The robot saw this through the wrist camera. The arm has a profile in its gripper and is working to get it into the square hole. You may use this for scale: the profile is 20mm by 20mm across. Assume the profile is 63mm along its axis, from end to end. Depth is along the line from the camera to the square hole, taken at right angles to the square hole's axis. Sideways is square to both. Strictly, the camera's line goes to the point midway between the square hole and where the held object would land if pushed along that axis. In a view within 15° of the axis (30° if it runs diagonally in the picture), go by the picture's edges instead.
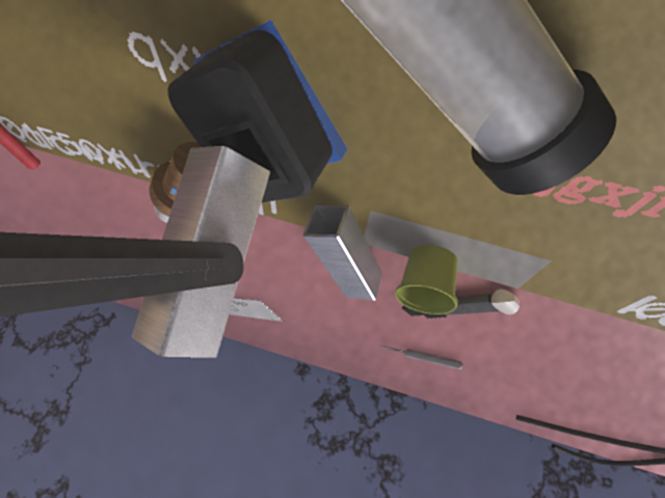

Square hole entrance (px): (244, 159)
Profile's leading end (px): (230, 160)
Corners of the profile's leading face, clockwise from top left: (188, 148), (224, 145), (271, 172), (235, 172)
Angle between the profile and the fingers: 78.2 degrees
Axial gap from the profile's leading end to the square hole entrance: 6.7 mm
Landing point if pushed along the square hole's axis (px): (240, 149)
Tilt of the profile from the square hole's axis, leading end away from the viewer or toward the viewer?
Toward
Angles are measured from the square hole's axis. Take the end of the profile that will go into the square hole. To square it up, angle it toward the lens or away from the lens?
Away from the lens
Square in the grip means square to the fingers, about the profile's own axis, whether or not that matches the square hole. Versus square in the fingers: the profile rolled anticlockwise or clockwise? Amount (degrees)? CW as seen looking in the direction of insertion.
9.8 degrees anticlockwise
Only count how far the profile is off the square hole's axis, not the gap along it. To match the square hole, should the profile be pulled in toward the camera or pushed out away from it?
Pushed out
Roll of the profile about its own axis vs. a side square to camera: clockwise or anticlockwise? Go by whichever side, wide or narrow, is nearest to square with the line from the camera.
Clockwise
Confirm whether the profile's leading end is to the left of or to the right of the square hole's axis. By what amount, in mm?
3.2 mm left
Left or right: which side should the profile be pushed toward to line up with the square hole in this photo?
right
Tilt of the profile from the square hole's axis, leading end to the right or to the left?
Left
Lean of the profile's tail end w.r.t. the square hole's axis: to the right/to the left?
Right
